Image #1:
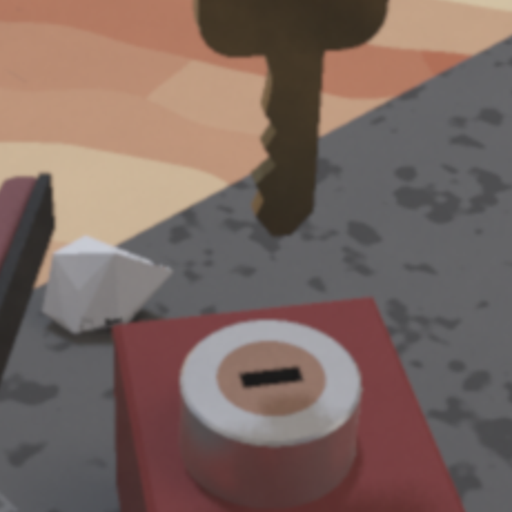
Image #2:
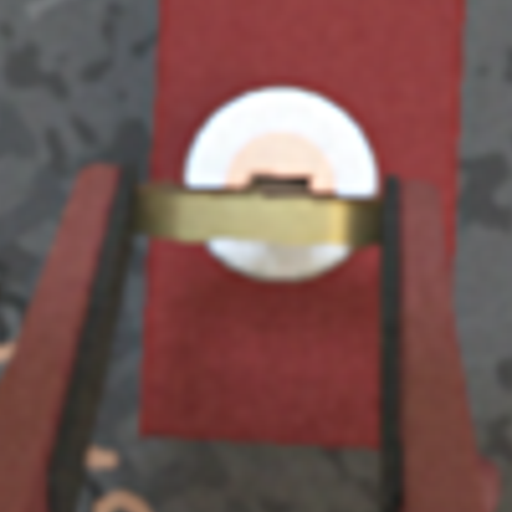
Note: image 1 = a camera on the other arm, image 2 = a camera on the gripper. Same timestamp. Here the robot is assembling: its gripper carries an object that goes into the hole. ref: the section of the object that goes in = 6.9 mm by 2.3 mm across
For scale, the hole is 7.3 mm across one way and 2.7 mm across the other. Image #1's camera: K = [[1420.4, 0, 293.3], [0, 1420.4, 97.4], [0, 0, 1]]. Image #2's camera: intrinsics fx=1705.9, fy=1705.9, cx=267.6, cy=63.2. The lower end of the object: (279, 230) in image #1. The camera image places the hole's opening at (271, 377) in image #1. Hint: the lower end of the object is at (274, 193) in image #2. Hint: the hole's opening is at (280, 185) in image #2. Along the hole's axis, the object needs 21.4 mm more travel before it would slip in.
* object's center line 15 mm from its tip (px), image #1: (285, 114)
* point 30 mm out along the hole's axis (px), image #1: (283, 165)
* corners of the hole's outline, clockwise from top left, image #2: (248, 171), (313, 174), (312, 199), (247, 195)
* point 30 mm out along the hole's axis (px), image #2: (271, 198)
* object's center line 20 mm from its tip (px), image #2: (266, 204)
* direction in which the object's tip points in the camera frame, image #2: [0.04, 0.03, 1.00]
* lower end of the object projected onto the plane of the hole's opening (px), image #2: (280, 184)
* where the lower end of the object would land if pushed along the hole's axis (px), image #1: (271, 377)
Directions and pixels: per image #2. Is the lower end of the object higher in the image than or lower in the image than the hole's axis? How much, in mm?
0.0 mm
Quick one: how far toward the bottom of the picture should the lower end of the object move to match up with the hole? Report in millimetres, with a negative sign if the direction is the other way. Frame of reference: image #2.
0.0
